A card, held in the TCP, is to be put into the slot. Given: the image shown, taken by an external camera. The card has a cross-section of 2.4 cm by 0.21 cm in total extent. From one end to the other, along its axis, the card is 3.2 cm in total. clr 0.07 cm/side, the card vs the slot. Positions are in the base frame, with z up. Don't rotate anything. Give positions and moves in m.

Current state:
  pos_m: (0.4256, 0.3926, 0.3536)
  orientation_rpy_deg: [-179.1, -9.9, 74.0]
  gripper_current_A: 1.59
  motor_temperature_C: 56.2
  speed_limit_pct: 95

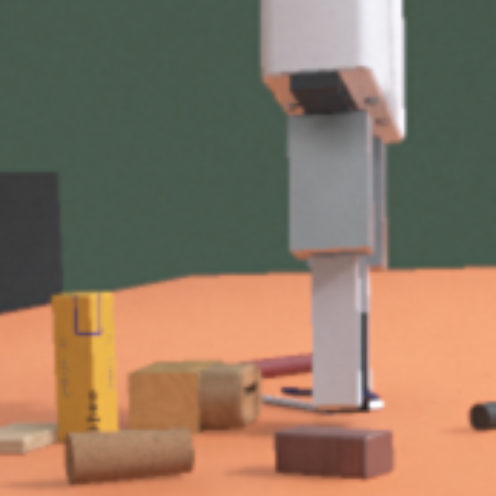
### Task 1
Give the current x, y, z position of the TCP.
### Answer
(0.4256, 0.3926, 0.3536)
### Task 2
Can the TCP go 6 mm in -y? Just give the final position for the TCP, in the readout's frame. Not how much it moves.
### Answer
(0.4256, 0.3866, 0.3536)
